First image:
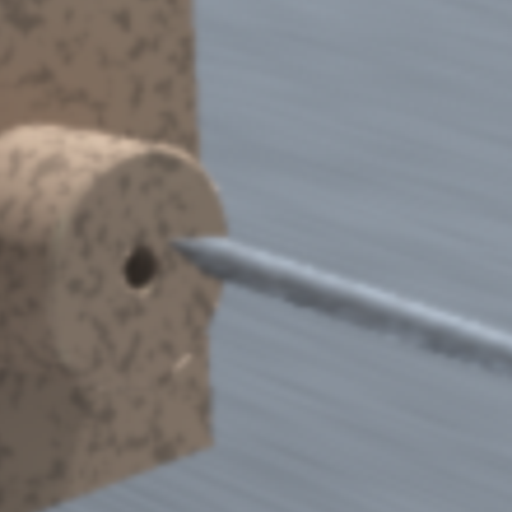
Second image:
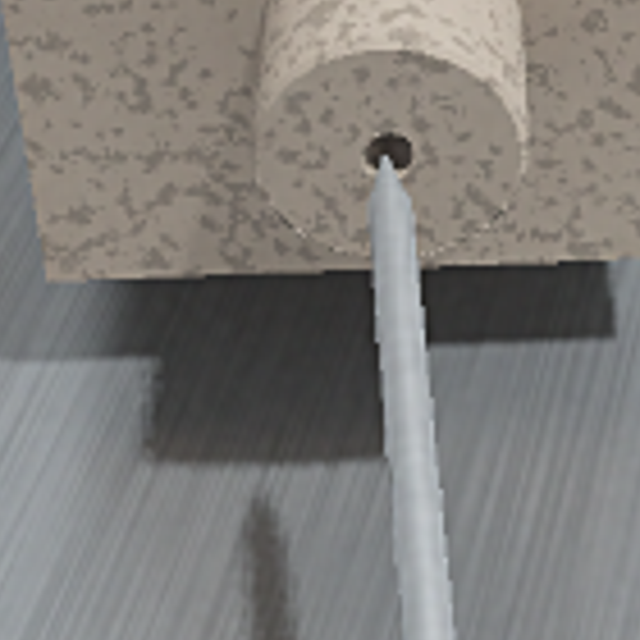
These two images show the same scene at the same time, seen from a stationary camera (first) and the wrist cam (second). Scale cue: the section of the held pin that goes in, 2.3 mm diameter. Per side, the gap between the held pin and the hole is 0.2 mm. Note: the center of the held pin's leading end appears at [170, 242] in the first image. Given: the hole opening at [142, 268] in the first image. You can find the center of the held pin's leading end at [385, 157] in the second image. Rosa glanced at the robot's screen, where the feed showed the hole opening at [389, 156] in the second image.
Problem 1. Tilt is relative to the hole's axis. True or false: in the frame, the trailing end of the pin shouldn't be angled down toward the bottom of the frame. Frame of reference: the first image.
True
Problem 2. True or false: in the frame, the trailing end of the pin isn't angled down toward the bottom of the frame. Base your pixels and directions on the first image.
False
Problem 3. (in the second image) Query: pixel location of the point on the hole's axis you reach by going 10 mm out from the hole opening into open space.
[386, 278]
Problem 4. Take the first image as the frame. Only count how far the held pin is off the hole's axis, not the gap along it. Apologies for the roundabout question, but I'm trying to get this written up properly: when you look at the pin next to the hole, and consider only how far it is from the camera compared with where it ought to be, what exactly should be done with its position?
Move it farther from the camera
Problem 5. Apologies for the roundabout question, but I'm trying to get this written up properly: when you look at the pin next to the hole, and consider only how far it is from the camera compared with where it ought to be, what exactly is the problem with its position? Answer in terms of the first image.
It's too close to the camera
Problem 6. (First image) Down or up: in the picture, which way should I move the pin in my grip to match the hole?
down
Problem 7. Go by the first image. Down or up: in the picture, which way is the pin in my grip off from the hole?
up
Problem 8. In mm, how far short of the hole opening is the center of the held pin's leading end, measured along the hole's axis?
2.7 mm
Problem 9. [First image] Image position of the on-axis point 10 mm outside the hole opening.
[257, 291]
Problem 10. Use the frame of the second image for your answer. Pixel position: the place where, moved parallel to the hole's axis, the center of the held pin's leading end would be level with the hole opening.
[385, 127]
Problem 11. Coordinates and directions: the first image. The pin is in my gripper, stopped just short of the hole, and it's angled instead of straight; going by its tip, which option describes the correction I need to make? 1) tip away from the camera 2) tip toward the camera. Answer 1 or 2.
1
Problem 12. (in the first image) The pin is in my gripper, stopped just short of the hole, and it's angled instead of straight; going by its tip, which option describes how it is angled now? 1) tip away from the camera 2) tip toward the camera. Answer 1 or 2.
2
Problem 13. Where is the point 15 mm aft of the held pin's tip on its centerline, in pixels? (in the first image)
[359, 305]
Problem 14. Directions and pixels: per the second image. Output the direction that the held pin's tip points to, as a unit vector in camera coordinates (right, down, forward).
[-0.11, -0.66, 0.74]
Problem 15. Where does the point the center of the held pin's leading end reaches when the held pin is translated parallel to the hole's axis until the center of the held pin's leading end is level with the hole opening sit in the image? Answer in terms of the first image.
[140, 236]
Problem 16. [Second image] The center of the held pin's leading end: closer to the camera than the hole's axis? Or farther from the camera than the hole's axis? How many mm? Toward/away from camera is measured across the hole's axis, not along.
2.0 mm closer
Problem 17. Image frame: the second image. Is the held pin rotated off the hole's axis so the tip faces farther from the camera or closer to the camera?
closer
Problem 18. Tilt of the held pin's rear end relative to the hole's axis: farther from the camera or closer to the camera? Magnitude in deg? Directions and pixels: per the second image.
8 degrees farther
